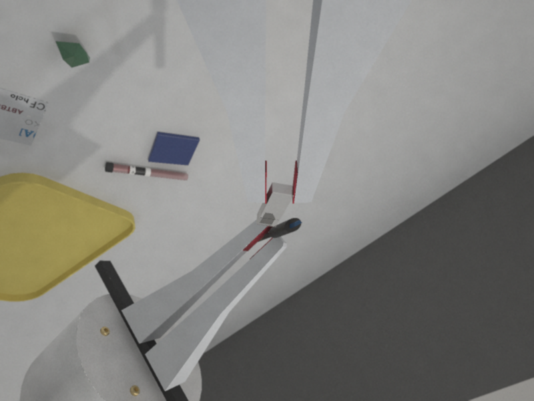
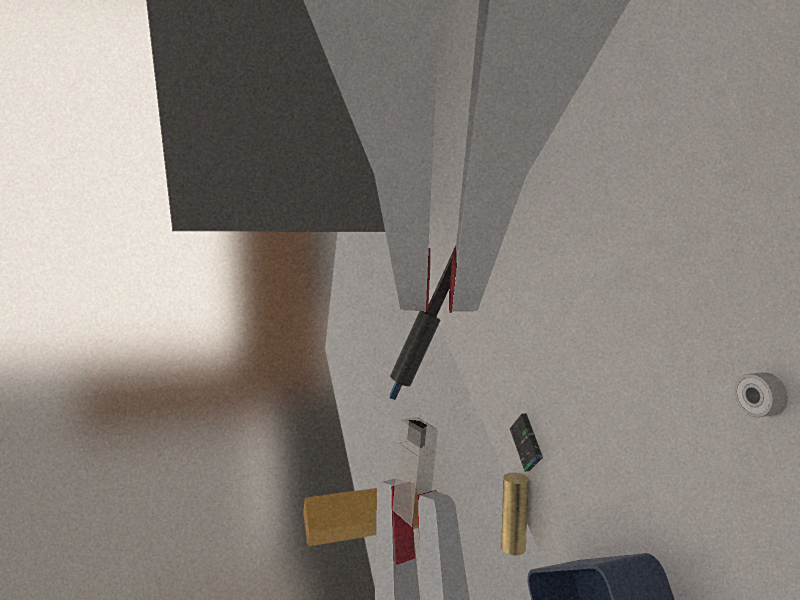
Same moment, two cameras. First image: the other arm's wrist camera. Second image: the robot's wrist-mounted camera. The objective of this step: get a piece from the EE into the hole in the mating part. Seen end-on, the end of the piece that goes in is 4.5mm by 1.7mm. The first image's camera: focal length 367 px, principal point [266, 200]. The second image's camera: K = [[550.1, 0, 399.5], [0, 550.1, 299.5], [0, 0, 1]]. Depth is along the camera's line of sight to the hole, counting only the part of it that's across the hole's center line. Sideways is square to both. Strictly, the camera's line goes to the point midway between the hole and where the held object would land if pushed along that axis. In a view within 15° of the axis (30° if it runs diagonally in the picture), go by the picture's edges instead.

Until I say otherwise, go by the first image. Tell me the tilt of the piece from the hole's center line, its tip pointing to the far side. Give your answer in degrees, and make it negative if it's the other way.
-14

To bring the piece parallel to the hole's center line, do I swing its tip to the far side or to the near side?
Far side

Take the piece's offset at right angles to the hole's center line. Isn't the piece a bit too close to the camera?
No

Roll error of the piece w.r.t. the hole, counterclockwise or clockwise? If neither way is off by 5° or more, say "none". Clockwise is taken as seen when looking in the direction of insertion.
Clockwise

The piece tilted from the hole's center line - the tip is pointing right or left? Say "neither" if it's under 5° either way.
Right

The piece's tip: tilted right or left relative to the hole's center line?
Right

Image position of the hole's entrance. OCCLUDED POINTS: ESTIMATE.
[265, 221]

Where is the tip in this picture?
[297, 222]

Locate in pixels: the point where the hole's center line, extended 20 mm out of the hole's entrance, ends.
[254, 242]

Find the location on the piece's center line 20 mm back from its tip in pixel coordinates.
[279, 230]

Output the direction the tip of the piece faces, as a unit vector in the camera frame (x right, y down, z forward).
[0.37, -0.23, -0.90]

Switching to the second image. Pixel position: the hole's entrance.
[419, 423]

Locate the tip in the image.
[392, 397]

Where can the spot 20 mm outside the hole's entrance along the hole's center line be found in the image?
[427, 341]

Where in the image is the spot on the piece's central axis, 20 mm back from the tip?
[424, 327]

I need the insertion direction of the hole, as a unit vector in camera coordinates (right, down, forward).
[-0.09, 0.98, 0.16]

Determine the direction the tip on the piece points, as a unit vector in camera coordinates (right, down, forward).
[-0.41, 0.91, 0.06]

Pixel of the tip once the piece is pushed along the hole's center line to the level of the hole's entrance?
[392, 401]

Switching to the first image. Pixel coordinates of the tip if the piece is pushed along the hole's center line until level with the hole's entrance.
[298, 221]
